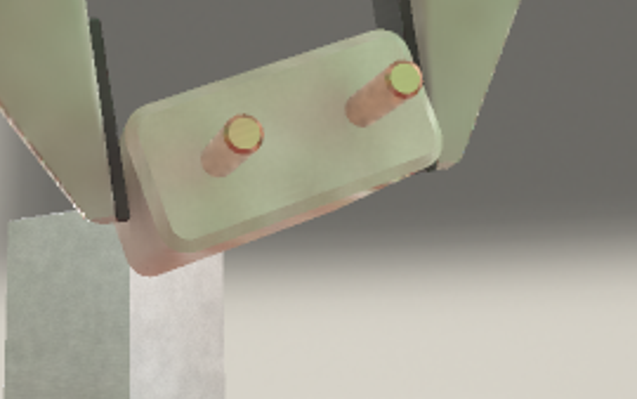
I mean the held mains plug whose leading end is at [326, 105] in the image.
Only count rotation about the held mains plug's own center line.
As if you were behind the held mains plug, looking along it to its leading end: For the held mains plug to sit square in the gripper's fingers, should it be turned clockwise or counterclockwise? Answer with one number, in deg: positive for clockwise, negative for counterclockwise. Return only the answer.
-10
